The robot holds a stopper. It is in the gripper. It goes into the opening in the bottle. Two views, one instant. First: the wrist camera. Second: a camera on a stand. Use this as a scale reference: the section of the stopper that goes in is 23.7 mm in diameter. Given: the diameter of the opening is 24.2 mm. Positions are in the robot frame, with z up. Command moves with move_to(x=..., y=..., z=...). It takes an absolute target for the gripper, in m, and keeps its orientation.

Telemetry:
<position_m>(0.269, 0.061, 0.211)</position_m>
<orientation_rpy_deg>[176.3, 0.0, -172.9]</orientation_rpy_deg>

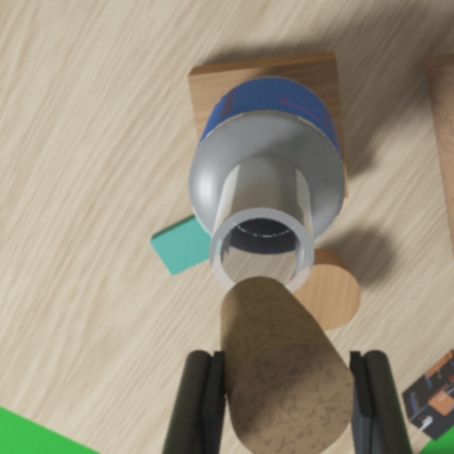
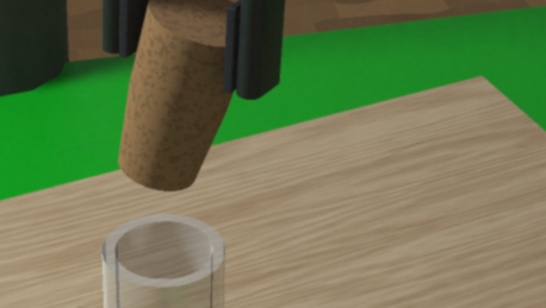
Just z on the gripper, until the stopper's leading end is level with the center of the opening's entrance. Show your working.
Now at (0.269, 0.061, 0.211)
Move by (0.000, 0.000, -0.026)
x: 0.269 + 0.000 = 0.269
y: 0.061 + 0.000 = 0.061
z: 0.211 - 0.026 = 0.185
=> move_to(x=0.269, y=0.061, z=0.185)

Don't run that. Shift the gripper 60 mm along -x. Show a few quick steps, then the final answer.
Now at (0.269, 0.061, 0.211)
Move by (-0.060, 0.000, 0.000)
x: 0.269 - 0.060 = 0.209
y: 0.061 + 0.000 = 0.061
z: 0.211 + 0.000 = 0.211
=> move_to(x=0.209, y=0.061, z=0.211)
